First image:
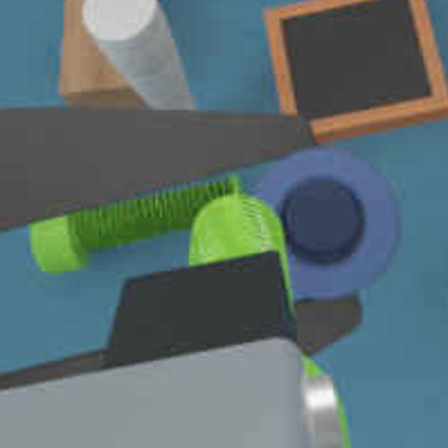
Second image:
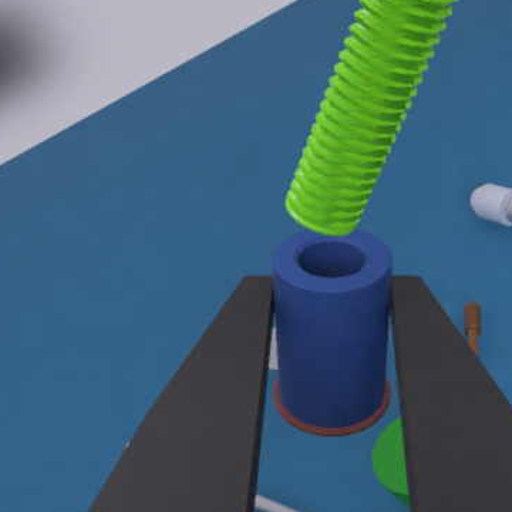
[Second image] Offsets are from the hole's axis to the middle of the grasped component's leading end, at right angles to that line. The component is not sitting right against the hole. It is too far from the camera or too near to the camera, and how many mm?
Too near to the camera, by 15 mm.

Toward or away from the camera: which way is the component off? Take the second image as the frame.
Toward the camera

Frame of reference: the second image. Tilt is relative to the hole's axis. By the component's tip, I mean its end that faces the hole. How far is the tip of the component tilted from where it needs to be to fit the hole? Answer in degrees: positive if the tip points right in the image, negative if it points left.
-20°

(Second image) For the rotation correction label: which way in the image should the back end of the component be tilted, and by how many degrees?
Left, 20°

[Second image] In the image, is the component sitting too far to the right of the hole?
No
